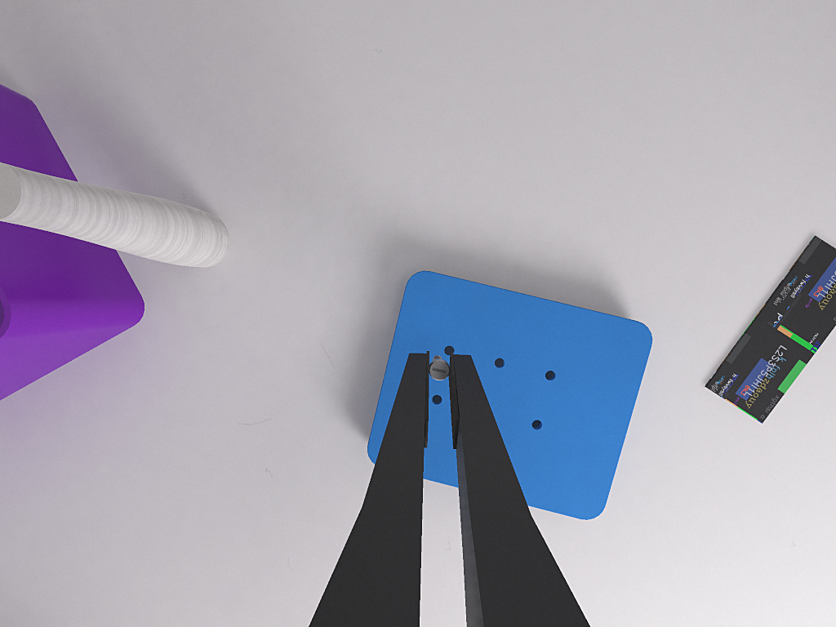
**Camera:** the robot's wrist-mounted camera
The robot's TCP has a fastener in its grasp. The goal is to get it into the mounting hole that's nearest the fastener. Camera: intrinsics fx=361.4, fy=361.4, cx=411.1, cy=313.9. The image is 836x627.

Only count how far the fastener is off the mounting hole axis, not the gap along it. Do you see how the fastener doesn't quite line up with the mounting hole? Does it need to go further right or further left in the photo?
It needs to go further right.
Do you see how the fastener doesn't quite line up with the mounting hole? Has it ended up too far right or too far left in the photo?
It's ended up too far left.
